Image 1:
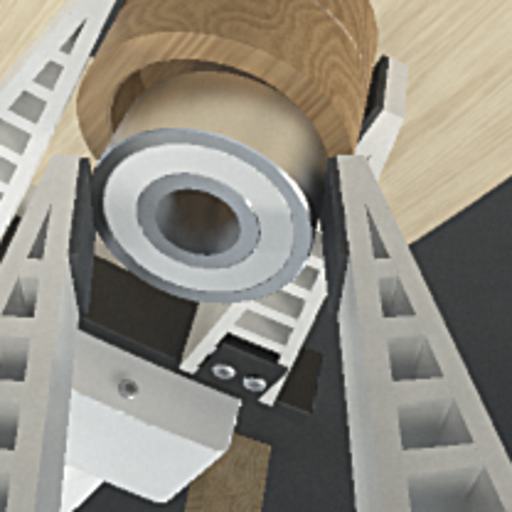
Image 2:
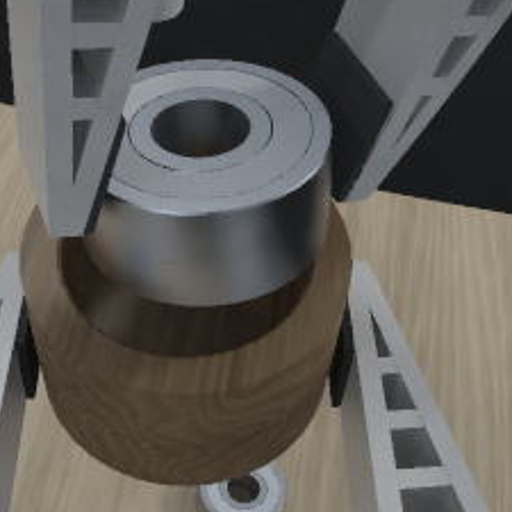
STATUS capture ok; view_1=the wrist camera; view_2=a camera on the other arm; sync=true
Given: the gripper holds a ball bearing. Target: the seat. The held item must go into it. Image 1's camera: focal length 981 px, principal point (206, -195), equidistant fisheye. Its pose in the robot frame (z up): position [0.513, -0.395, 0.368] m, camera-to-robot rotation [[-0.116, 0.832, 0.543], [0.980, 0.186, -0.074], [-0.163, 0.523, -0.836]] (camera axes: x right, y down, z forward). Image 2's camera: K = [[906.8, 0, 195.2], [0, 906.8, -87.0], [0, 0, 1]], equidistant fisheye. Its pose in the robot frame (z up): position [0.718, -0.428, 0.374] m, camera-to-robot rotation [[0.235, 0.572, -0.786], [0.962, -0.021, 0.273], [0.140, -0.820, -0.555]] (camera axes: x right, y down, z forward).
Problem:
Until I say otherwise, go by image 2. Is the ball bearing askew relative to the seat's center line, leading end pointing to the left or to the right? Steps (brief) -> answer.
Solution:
Leading end at (204, 217)
10 mm back along its center line: (202, 162)
If it were straight, that would be at (206, 170)
The difference has a component of 4.0 px to the left
At about 7.35 px/mm, that's 4.0 / 7.35 = 0.5 mm
Its back end leans asin(0.5 / 10) = 3° that way, so its leading end points to the right
=> Right

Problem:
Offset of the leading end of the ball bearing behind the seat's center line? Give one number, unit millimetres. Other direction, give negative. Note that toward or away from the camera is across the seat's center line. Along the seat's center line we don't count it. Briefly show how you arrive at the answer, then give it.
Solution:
Image 2: leading end at (204, 217), seat at (185, 249)
Image 1: leading end at (222, 161), seat at (210, 142)
Let g be the gap along the axis, d the offset away from image 2's camera, and s the offset to the right in image 2
s ≈ 2.6 mm
In image 2 it looks 4.7 mm out along the axis: 0.61 g + 0.79 d - 0.01 s = 4.7
In image 1 it looks 2.4 mm out along the axis: 0.75 g - 0.66 d + 0.1 s = 2.4
Solving: g = 4.8 mm, d = 2.3 mm
=> +2.3

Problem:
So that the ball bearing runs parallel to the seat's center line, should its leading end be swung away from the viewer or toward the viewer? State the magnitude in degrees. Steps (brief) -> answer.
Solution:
If it were straight, the ball bearing would be seen about 39° from end-on
It's seen about 49° from end-on
Its back end leans 49 - 39 = 10° away from the viewer, so its leading end points toward the viewer
=> 10° away
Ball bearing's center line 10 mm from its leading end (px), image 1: (207, 198)
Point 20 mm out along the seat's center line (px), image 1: (176, 230)
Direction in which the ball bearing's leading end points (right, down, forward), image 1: [0.25, -0.28, 0.93]
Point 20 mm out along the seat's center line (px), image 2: (186, 156)
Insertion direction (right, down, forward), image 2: [-0.01, 0.85, 0.52]
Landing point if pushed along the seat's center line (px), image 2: (204, 237)
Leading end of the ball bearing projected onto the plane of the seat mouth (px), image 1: (229, 141)

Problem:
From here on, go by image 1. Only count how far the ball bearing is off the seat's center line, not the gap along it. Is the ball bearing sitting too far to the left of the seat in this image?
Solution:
No
